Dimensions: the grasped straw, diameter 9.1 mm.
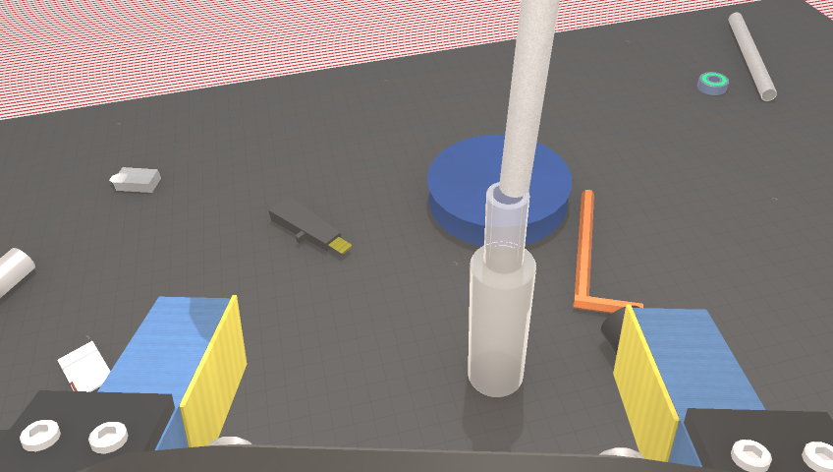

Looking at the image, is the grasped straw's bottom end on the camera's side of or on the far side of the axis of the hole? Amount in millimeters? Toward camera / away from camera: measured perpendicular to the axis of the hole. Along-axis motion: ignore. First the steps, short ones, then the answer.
Lower end at [514, 187], hole at [508, 193]
Gap along the axis ≈ 11.0 mm
Pushed straight in, it lands at [512, 213]
Its miss has a component of 19.3 px towards the camera
Scale that way ≈ 2.07 px/mm
Offset = 19.3 / 2.07 = 9.3 mm
Final answer: 9.3 mm to the camera's side

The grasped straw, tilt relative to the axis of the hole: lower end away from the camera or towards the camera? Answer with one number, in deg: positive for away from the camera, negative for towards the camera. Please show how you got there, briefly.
Lower end at [514, 187]
50 mm back along its center line: [534, 41]
If it were straight, that would be at [525, 36]
The difference has a component of 4.0 px towards the camera
At about 1.96 px/mm, that's 4.0 / 1.96 = 2.0 mm
Its upper end leans asin(2.0 / 50) = 2° that way, so its lower end points away from the camera
Final answer: 2

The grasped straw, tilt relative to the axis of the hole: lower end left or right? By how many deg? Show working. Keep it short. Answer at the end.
Lower end at [514, 187]
50 mm back along its center line: [534, 41]
If it were straight, that would be at [525, 36]
The difference has a component of 8.9 px right
At about 4.0 px/mm, that's 8.9 / 4.0 = 2.2 mm
Its upper end leans asin(2.2 / 50) = 3° that way, so its lower end points left
Final answer: 3 deg left
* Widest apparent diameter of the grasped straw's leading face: 30 px
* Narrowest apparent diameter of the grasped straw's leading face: 20 px
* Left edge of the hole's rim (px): [492, 192]
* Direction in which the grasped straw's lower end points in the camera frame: [0.00, 0.68, 0.73]
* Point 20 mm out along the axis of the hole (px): [511, 144]
